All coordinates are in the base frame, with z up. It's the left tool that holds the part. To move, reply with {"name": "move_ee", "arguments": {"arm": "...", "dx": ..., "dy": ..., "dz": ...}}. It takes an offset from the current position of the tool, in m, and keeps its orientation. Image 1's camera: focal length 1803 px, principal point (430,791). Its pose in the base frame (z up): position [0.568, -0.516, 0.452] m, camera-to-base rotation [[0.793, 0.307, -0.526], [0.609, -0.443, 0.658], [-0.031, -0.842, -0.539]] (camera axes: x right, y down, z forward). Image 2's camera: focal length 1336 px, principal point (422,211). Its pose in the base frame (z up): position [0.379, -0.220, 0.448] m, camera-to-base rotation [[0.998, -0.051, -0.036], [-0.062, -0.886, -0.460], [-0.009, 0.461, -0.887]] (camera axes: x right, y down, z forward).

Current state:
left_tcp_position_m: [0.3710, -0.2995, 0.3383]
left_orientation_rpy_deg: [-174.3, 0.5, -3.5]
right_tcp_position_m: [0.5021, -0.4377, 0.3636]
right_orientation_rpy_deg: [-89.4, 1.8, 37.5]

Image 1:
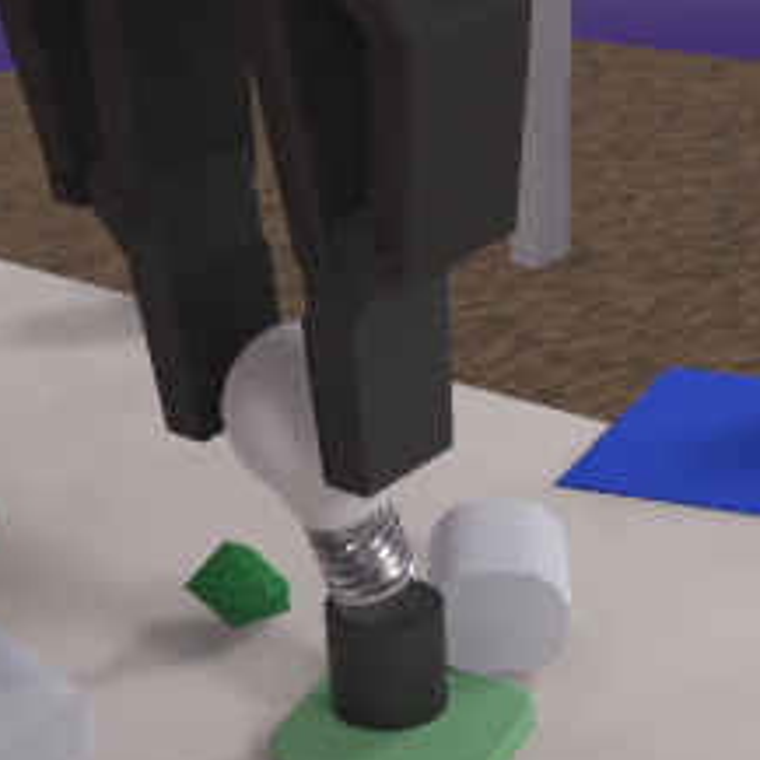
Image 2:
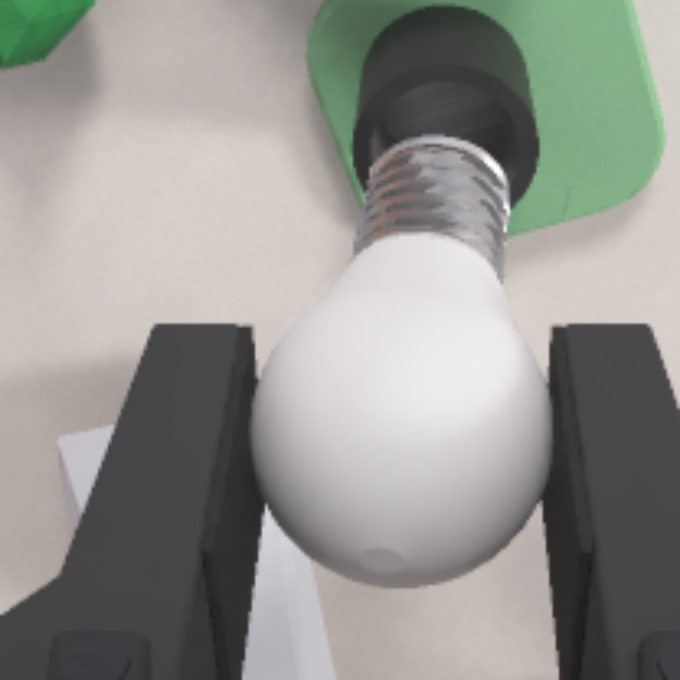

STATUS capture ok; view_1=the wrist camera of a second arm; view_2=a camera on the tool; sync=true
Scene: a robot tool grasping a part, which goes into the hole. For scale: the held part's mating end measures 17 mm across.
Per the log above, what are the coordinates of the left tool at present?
[0.3710, -0.2995, 0.3383]
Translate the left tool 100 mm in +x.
{"name": "move_ee", "arguments": {"arm": "left", "dx": 0.1000, "dy": 0.0000, "dz": 0.0000}}
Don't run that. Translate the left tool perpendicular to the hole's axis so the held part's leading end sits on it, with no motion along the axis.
{"name": "move_ee", "arguments": {"arm": "left", "dx": 0.0009, "dy": 0.0020, "dz": 0.0000}}
